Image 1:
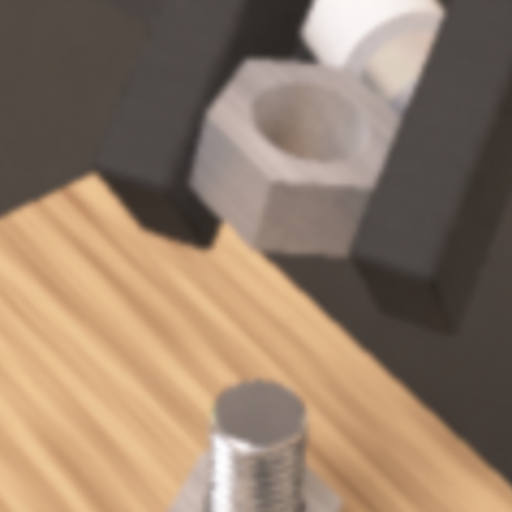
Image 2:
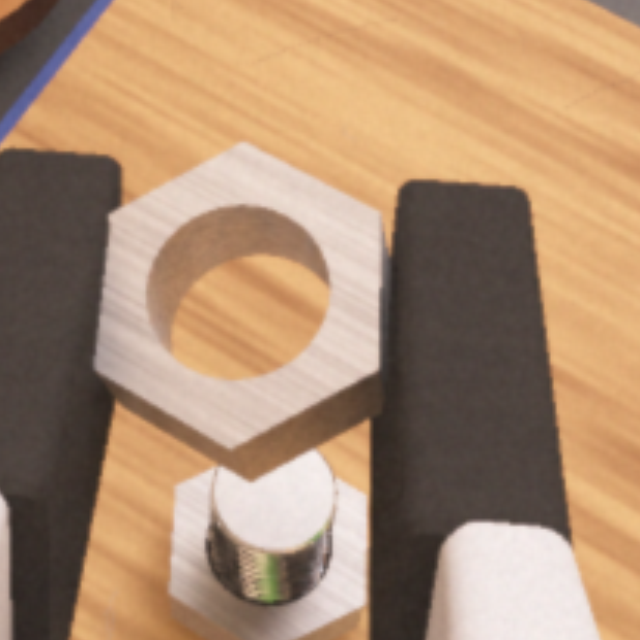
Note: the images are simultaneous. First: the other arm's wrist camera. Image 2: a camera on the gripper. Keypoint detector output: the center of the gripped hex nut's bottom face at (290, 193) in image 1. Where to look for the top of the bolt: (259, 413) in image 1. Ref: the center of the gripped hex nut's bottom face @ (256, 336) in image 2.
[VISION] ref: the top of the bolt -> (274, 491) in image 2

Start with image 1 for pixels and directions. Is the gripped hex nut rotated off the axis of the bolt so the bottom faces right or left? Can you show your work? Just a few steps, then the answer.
Bottom at (290, 193)
10 mm back along its center line: (314, 108)
If it were straight, that would be at (295, 108)
The difference has a component of 19.4 px right
At about 11.59 px/mm, that's 19.4 / 11.59 = 1.7 mm
Its back end leans asin(1.7 / 10) = 10° that way, so its bottom points left
Final answer: left

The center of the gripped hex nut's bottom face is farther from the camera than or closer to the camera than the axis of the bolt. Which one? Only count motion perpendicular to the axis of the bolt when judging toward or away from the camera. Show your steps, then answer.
Image 1: bottom at (290, 193), bolt at (259, 413)
Image 2: bottom at (256, 336), bolt at (274, 491)
Let g be the gap along the axis, d the offset away from image 1's camera, and s the offset to the right in image 1
s ≈ 1.8 mm
In image 1 it looks 19.7 mm out along the axis: 0.67 g + 0.75 d = 19.7
In image 2 it looks 9.2 mm out along the axis: 0.3 g - 0.88 d - 0.38 s = 9.2
Solving: g = 30.4 mm, d = -0.9 mm
Final answer: closer
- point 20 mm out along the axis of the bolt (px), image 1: (266, 270)
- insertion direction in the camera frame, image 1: [-0.02, 0.71, 0.70]
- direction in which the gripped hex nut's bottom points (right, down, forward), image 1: [-0.18, 0.71, 0.68]
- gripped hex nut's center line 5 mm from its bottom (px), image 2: (245, 310)
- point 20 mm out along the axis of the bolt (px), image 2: (283, 400)
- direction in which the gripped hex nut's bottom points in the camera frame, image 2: [0.19, 0.34, 0.92]
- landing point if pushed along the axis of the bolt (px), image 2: (248, 487)
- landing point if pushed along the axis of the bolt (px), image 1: (276, 420)

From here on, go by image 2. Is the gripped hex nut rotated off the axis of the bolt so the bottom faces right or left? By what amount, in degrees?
right, 8°
